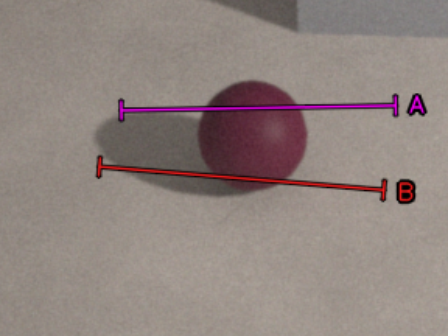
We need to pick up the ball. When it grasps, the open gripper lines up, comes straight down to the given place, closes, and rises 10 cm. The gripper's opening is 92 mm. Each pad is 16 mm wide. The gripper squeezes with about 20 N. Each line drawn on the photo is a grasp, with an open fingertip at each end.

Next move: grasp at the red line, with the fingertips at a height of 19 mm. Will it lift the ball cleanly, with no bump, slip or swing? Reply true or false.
false
